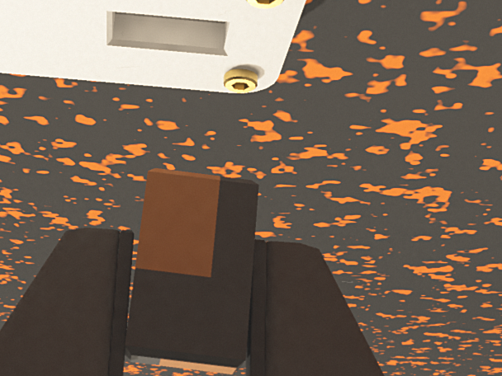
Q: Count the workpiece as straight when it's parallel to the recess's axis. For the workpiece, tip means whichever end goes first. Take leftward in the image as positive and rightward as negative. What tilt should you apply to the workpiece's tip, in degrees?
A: 2°
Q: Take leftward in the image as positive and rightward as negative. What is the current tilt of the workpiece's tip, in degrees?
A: -2°
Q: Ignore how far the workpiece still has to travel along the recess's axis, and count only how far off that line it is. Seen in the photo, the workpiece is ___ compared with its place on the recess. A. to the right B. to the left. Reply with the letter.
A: A
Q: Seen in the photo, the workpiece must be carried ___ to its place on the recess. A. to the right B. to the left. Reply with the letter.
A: B
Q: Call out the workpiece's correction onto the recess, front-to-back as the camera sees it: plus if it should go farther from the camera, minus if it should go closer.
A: -1.8 mm
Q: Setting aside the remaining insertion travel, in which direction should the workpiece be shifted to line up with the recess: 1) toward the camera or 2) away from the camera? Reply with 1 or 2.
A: 1
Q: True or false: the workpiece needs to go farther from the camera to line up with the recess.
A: False
